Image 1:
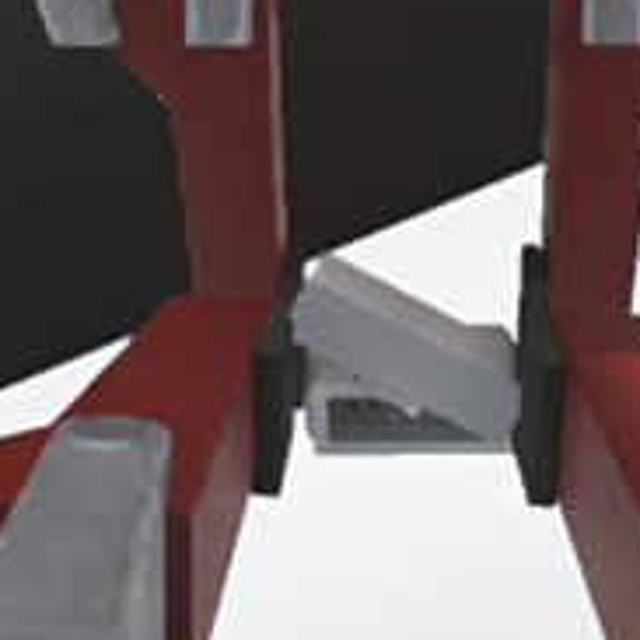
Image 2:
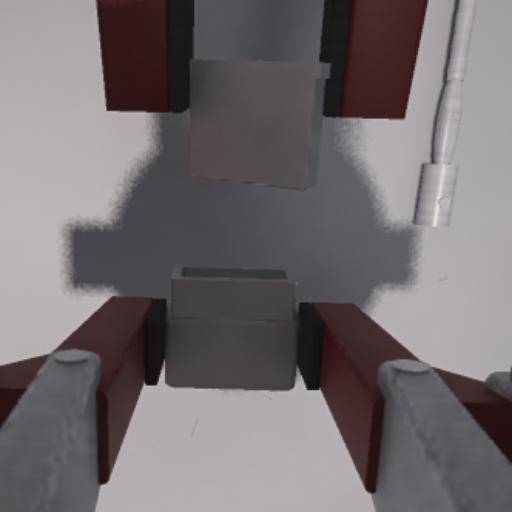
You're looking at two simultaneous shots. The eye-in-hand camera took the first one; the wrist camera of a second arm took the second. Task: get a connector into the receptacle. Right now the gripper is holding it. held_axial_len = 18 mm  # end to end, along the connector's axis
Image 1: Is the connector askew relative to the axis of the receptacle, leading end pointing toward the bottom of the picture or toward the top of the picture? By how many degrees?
0°

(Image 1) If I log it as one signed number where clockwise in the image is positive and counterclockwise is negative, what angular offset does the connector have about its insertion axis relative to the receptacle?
28°

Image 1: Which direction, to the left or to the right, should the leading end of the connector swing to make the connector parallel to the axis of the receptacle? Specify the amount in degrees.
0°

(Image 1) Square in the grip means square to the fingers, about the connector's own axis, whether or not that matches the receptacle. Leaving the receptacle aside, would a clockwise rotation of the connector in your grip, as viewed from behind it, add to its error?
Yes

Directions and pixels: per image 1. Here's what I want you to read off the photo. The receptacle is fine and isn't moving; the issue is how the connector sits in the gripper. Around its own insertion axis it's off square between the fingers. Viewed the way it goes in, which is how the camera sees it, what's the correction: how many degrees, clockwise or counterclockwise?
26 degrees counterclockwise

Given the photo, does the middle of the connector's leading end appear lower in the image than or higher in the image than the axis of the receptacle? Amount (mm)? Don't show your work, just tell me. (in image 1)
17.8 mm higher

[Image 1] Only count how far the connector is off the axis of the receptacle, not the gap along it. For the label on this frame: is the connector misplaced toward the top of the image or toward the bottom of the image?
Top
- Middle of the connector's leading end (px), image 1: x=403, y=317
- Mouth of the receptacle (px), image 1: x=414, y=419
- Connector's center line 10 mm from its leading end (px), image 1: x=405, y=342
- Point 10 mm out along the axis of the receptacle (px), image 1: x=416, y=446
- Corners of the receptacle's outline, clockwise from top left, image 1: x=325, y=396, x=504, y=396, x=503, y=441, x=326, y=442
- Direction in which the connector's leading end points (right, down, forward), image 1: [0.00, -0.25, 0.97]
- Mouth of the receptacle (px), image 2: x=233, y=273
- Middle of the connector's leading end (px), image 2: x=250, y=180
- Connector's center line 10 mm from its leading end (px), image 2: x=253, y=114
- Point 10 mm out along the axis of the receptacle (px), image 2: x=235, y=224
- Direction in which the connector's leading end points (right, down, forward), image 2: [-0.02, 0.92, 0.40]
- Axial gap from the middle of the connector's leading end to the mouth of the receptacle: 22.1 mm
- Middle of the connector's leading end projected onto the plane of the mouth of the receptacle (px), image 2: x=244, y=307
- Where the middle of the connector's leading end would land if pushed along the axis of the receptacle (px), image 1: x=401, y=273

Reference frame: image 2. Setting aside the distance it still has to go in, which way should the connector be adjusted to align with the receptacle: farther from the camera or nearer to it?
Farther
